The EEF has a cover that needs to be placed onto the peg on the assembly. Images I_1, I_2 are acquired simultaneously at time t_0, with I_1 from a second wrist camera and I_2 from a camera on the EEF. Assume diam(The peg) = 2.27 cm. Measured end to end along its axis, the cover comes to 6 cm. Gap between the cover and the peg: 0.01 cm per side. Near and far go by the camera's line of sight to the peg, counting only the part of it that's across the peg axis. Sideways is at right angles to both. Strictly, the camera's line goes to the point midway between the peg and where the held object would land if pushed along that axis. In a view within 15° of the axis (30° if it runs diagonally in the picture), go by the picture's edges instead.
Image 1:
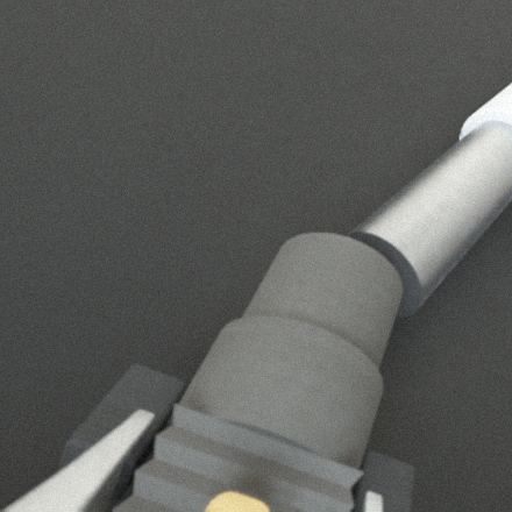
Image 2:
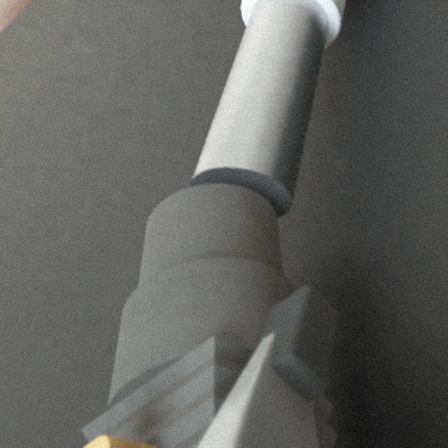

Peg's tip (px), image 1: (378, 275)
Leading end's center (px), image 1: (340, 276)
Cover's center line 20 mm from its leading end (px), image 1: (303, 361)
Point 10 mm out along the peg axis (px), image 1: (349, 303)
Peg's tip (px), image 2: (242, 196)
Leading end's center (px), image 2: (214, 228)
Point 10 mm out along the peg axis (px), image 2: (231, 236)
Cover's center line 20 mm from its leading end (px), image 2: (213, 305)
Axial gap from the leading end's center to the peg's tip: 7.1 mm
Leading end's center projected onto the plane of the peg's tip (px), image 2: (222, 200)
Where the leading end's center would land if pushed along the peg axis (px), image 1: (361, 257)
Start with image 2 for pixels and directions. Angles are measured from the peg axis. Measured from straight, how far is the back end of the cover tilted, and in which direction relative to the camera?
17°, toward the camera
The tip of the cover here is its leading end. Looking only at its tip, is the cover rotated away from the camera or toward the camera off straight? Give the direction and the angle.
Away from the camera, 17°
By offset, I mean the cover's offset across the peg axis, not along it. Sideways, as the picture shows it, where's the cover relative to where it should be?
Too far left
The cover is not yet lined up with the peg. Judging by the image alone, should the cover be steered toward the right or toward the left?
Toward the right
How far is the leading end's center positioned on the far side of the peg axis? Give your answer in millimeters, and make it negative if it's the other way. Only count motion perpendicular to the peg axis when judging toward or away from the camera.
3.9
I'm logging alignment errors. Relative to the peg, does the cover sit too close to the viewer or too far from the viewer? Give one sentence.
It sits too far from the viewer.
